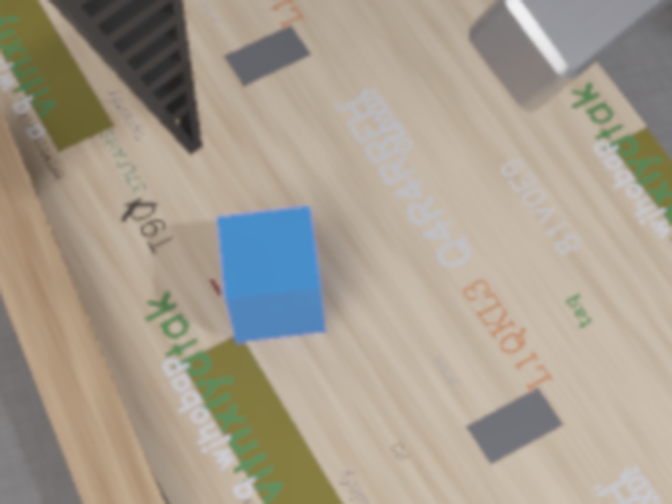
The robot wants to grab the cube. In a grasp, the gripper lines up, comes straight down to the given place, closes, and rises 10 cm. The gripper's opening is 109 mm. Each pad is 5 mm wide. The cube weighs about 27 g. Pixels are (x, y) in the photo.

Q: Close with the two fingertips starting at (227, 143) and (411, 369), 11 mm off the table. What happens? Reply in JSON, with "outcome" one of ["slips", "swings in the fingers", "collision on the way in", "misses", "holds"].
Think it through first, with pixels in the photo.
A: Way in: clear.
The fingers overlap it by 19 mm from their tips.
They meet a corner or a slope.
That's too steep for friction to hold.
Answer: {"outcome": "slips"}
